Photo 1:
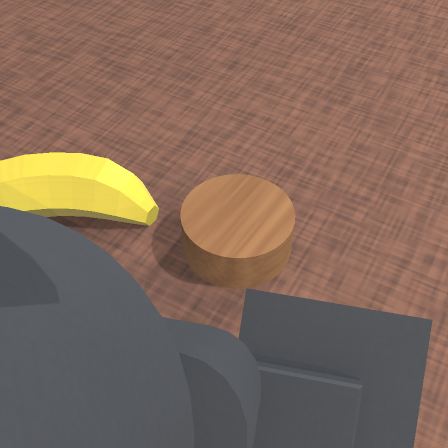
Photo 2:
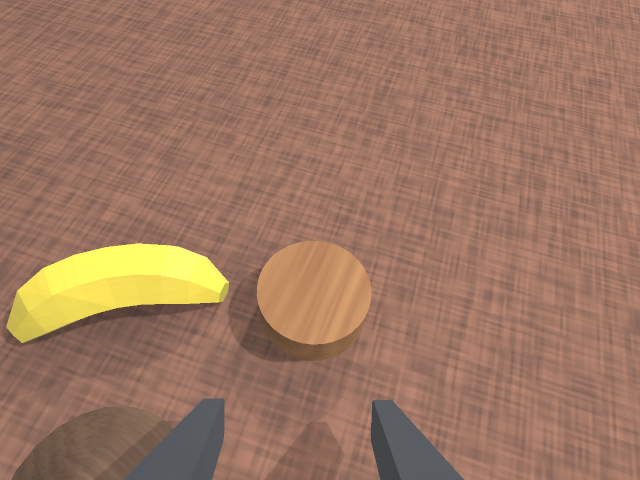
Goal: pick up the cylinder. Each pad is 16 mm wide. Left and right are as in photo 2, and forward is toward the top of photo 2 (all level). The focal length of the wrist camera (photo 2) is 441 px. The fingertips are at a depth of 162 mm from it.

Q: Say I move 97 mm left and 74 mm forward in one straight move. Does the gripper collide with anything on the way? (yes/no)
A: yes

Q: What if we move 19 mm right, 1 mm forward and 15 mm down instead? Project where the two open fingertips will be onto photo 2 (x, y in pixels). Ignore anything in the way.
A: [279, 422] and [414, 423]

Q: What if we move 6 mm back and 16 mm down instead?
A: [228, 443] and [366, 444]
